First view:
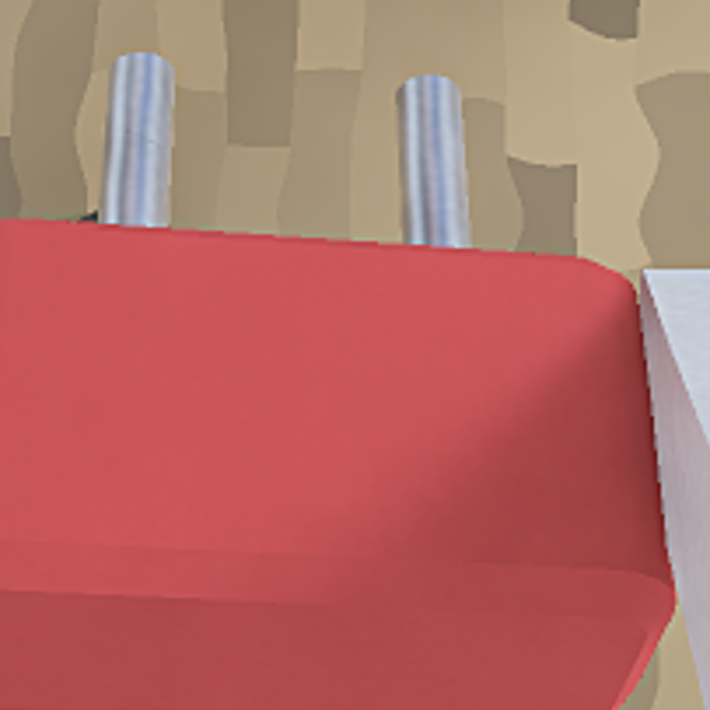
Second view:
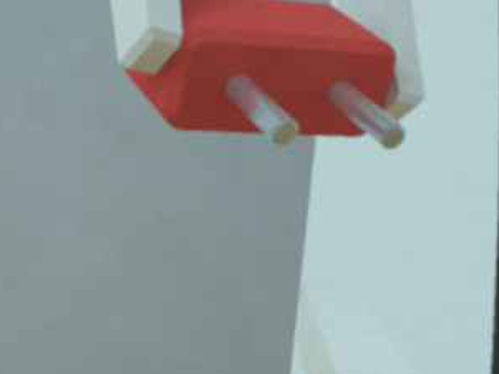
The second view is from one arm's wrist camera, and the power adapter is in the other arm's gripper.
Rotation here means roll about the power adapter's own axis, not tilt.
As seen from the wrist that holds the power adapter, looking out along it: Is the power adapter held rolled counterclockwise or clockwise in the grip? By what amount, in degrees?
9° clockwise
